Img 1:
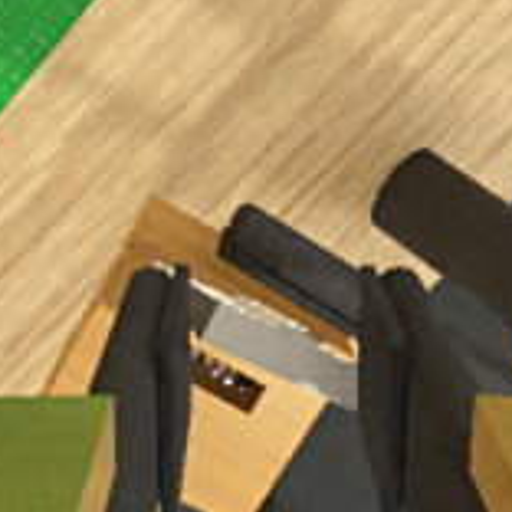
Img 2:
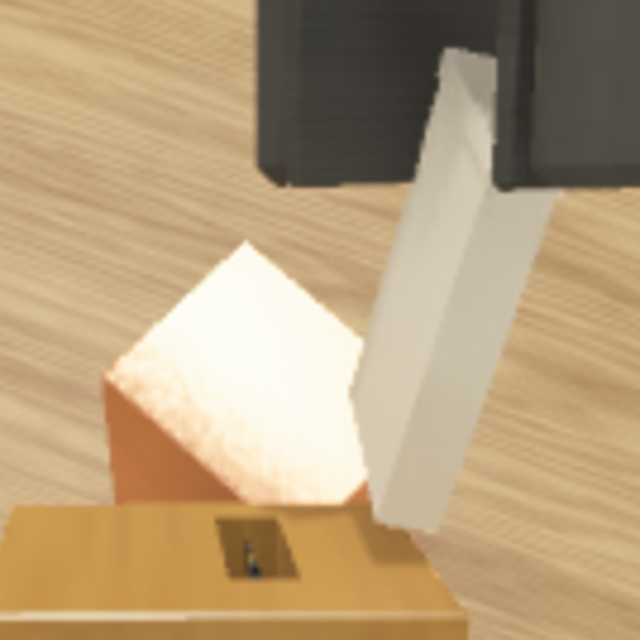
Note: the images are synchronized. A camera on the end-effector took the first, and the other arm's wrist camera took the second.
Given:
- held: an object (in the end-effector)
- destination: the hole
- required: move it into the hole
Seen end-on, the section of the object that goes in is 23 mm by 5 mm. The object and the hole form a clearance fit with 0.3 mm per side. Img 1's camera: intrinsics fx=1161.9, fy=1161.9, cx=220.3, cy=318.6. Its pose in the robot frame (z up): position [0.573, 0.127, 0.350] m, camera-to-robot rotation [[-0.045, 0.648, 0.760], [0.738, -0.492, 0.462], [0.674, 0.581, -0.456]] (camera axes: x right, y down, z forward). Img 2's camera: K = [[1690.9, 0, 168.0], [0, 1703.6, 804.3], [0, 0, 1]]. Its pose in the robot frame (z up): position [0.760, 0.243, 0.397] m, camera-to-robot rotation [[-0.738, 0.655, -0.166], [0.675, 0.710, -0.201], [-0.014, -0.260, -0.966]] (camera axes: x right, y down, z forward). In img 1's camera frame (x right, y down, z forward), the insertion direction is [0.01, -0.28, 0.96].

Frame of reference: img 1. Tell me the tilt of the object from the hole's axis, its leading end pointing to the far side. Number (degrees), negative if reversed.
4
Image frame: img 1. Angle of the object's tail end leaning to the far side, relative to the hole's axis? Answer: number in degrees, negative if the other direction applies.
-4
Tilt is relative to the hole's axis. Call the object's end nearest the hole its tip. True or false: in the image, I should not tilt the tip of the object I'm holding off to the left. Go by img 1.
True
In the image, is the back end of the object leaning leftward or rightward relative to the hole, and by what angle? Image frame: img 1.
Rightward, 21°
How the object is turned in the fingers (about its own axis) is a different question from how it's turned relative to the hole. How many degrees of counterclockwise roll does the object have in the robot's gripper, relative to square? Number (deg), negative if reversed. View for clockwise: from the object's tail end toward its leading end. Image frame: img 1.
-29
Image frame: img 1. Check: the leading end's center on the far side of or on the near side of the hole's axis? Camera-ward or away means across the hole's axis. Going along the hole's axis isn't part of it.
near side
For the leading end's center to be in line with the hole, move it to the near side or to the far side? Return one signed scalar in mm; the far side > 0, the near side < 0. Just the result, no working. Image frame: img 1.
11.5
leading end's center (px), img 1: [211, 306]
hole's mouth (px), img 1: [193, 365]
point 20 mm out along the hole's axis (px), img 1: [189, 410]
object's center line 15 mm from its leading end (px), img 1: [248, 331]
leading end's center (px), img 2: [388, 461]
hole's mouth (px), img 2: [254, 546]
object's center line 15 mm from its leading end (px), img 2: [444, 289]
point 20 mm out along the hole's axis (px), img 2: [259, 292]
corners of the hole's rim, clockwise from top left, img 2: [214, 516], [277, 516], [302, 580], [228, 580]
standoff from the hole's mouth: 6.3 mm
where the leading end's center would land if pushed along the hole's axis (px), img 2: [385, 537]
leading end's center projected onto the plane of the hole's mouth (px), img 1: [212, 296]
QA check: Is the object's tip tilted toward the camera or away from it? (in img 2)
The tip is tilted 16° away from the camera.
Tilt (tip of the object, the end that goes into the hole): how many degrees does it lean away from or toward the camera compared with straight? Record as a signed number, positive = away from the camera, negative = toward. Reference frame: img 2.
16°
